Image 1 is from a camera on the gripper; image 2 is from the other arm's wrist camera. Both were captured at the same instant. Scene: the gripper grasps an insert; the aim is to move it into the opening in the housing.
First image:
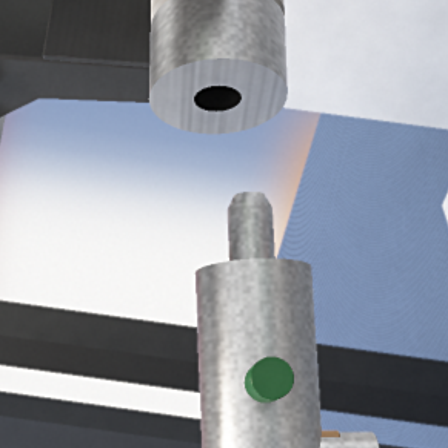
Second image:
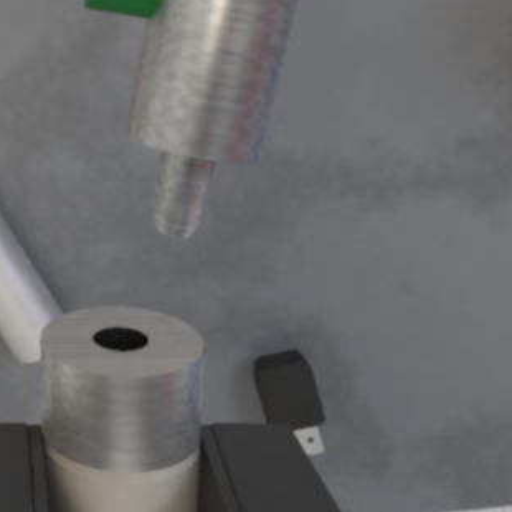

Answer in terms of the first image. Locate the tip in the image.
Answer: (248, 195)
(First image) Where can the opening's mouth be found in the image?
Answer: (217, 98)
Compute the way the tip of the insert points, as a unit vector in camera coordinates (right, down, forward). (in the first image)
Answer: [-0.02, -0.99, 0.17]
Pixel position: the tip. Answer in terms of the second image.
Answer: (172, 231)
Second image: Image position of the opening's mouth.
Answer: (120, 339)
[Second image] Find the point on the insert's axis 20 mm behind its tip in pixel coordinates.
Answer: (211, 52)
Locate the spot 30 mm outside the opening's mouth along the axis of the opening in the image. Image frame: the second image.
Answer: (123, 66)
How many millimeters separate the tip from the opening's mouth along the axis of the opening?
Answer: 11 mm
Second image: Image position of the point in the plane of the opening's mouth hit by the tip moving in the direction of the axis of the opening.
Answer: (170, 321)
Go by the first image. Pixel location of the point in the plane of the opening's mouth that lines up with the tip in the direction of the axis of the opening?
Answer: (247, 123)
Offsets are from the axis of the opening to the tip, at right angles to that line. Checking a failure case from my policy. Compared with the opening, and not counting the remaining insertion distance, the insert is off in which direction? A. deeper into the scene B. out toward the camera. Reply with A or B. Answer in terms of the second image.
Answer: A
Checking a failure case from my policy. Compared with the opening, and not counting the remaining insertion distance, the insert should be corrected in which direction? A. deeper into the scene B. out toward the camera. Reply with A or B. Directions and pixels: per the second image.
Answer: B
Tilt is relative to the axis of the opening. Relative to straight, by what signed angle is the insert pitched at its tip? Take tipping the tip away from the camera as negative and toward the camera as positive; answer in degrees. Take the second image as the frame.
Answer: +5°
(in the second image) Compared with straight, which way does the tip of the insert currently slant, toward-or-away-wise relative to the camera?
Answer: Toward the camera
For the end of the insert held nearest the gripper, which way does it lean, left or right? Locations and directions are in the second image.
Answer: right
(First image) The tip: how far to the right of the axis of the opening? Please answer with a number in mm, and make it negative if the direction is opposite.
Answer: 4
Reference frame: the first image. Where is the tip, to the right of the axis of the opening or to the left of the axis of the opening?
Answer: right
